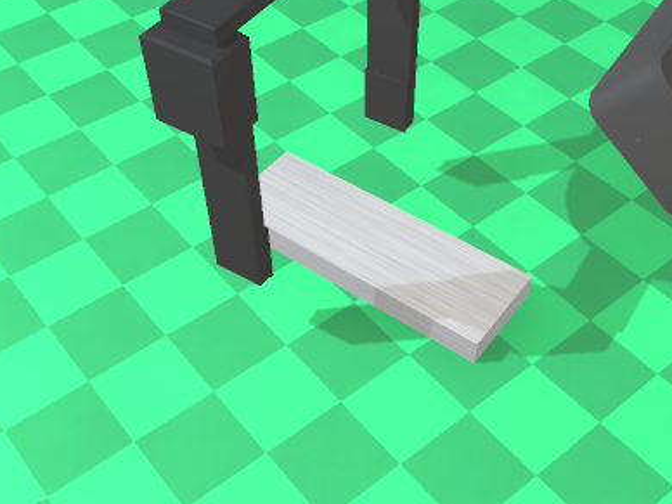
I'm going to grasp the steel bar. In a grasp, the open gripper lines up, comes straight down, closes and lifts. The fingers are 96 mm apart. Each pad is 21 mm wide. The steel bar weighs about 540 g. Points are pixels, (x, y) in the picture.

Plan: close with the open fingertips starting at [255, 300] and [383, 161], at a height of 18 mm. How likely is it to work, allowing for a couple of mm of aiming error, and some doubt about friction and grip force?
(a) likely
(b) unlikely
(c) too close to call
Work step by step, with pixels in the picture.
Way in: clear.
Between the pads: nothing. They close 6 mm short of it.
Answer: b
